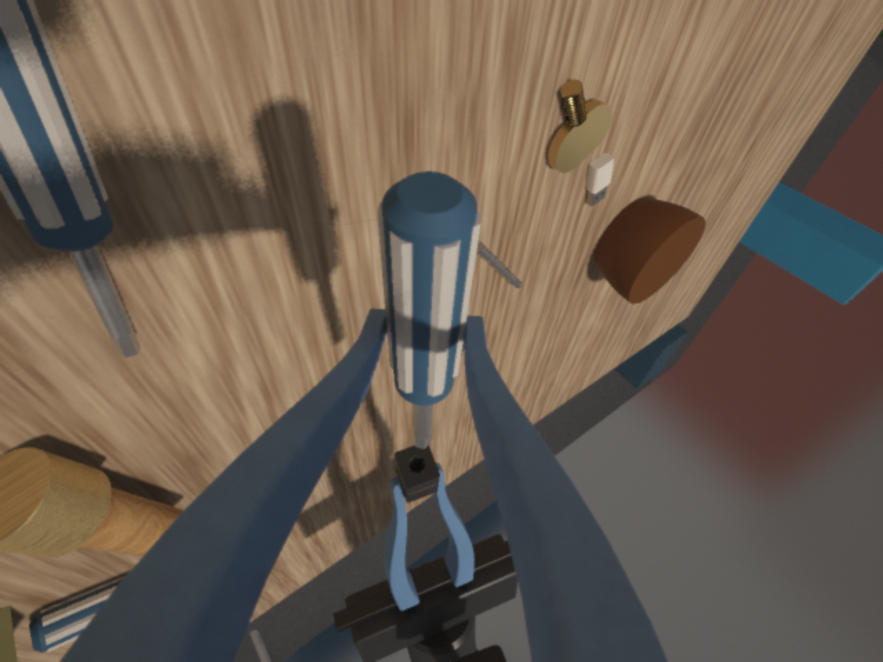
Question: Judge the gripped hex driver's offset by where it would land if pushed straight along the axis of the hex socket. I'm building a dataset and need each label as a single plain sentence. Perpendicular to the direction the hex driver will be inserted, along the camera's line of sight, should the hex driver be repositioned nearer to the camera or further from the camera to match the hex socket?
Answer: It should be repositioned further from the camera.
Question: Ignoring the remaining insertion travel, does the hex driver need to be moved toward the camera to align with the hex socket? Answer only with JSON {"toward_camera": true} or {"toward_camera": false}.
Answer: {"toward_camera": false}
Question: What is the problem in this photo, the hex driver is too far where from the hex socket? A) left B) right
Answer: B
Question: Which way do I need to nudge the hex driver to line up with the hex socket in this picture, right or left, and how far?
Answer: Left, 1.6 mm
